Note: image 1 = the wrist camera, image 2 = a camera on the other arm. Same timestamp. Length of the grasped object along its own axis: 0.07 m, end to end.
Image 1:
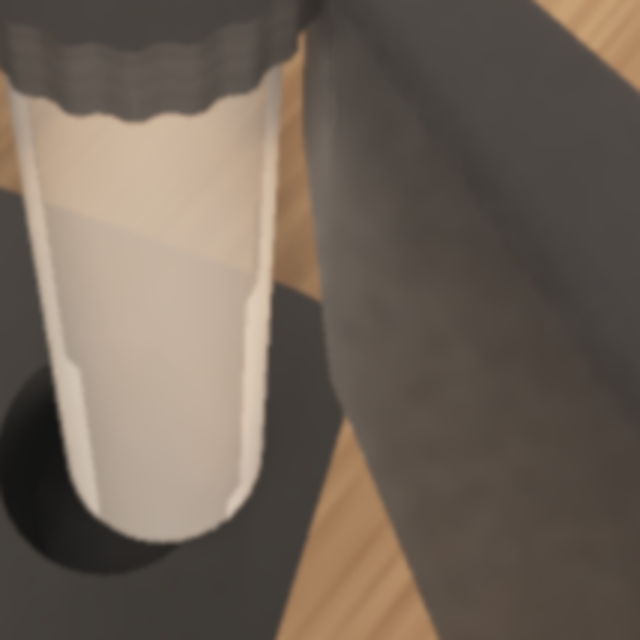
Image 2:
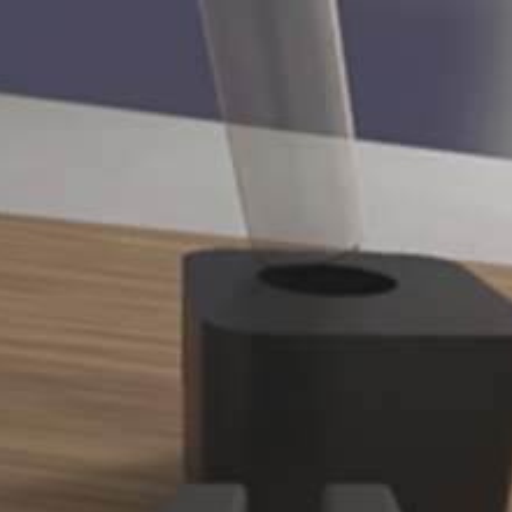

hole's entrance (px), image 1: (107, 455)
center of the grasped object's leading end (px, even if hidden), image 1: (165, 449)
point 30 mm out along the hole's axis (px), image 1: (74, 390)
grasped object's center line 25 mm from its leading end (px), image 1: (157, 309)
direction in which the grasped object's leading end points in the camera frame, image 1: [0.00, 0.66, 0.75]
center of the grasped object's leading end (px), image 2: (309, 249)
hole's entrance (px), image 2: (327, 278)
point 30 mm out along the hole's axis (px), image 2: (343, 32)
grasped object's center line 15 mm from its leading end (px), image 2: (290, 137)
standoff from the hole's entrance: 0.0029 m
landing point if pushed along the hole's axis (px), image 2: (308, 270)
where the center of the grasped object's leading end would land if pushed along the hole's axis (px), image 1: (166, 454)
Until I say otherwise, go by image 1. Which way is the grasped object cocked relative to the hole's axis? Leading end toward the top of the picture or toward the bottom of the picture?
down
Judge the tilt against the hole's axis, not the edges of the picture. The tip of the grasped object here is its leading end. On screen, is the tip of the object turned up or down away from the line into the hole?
down
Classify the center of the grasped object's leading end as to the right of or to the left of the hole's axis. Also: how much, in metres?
right, 0.0052 m
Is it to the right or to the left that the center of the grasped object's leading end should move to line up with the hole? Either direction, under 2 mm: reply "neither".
left
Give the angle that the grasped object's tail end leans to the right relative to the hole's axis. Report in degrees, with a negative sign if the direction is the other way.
1.0
